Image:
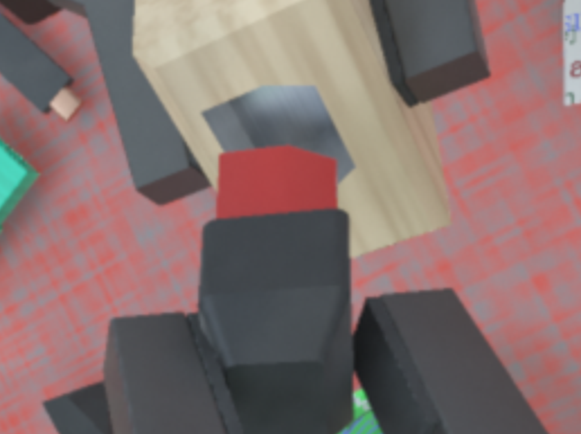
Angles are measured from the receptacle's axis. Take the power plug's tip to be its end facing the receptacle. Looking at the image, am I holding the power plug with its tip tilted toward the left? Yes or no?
No
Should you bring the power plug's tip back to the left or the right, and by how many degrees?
The left, 3°
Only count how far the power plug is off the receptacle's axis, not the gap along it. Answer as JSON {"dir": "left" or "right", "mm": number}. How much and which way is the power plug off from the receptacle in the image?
{"dir": "left", "mm": 1}
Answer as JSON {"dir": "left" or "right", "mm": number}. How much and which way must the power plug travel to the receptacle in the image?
{"dir": "right", "mm": 1}
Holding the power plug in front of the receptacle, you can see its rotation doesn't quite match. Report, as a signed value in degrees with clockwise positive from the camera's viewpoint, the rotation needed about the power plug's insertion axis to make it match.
-18 degrees
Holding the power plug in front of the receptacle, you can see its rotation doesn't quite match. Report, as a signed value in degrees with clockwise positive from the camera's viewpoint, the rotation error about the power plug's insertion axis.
+18 degrees
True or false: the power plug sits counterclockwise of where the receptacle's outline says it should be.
False.
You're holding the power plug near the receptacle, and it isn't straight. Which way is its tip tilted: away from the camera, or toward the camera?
toward
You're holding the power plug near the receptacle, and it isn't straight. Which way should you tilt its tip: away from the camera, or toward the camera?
away
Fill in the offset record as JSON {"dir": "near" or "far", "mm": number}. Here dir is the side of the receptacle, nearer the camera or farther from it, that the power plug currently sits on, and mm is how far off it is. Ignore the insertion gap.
{"dir": "near", "mm": 2}
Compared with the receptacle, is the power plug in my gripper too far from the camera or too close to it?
It's too close to the camera.
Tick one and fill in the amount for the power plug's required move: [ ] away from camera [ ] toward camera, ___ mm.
Away from camera, 2 mm
